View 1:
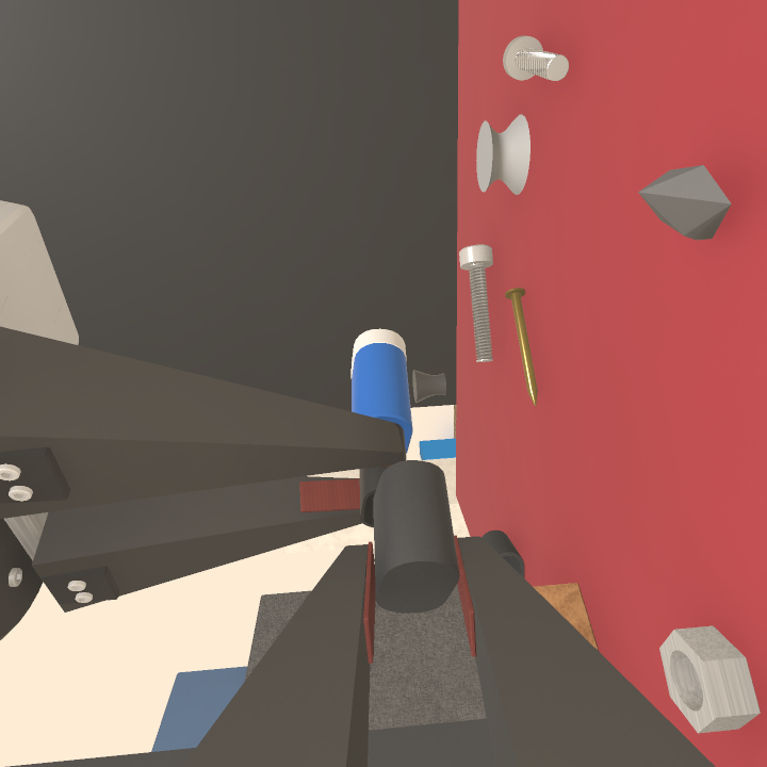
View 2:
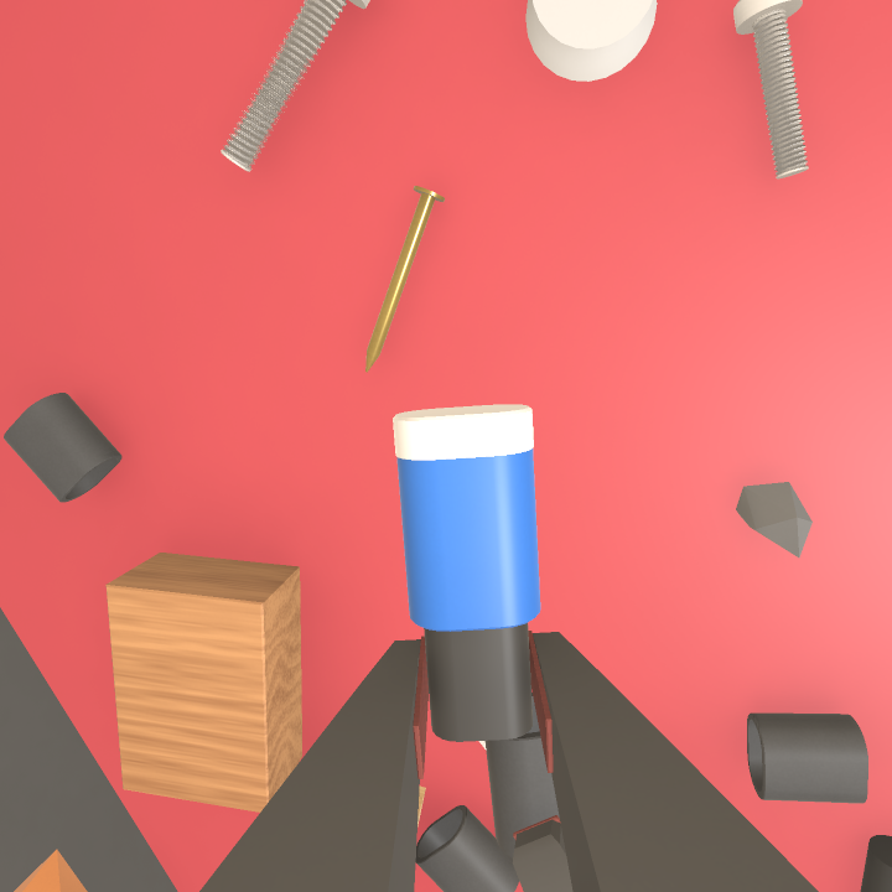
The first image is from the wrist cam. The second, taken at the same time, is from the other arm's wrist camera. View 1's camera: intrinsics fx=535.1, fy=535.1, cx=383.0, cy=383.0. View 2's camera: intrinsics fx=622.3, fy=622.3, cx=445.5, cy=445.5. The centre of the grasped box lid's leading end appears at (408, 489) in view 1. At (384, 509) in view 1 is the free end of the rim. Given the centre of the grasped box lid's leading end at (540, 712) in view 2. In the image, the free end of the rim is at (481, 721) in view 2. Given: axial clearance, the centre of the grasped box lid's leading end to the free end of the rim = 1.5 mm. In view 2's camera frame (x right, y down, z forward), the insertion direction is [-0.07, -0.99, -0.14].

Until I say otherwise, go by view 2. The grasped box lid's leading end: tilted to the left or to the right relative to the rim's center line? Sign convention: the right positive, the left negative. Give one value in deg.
-2

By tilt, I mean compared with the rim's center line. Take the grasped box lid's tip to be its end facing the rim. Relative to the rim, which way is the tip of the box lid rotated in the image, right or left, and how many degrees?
Left, 2 degrees

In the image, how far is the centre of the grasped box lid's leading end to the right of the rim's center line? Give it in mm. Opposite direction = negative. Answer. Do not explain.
12.9

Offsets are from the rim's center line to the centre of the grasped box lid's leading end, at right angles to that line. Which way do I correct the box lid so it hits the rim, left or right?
left
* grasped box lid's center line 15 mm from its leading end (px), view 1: (412, 537)

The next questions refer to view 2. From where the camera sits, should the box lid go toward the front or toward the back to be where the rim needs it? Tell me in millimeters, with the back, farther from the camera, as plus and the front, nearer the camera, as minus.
-5.5 mm

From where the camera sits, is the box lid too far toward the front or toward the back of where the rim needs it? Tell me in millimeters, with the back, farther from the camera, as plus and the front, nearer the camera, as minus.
+5.5 mm
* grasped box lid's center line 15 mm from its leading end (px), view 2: (546, 774)

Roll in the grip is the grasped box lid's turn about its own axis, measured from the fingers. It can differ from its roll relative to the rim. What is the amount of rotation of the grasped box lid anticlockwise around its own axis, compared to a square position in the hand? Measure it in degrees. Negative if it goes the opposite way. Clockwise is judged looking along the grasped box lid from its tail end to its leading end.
-16
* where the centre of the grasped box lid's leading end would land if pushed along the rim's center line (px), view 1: (407, 484)
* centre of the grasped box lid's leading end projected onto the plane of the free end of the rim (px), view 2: (540, 705)
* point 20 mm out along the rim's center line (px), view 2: (487, 806)

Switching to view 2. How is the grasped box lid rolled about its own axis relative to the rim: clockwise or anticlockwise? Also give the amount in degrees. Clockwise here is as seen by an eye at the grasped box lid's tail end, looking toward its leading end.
4 deg clockwise
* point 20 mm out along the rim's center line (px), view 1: (387, 574)

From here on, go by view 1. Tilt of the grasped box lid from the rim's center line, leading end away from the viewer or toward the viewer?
away
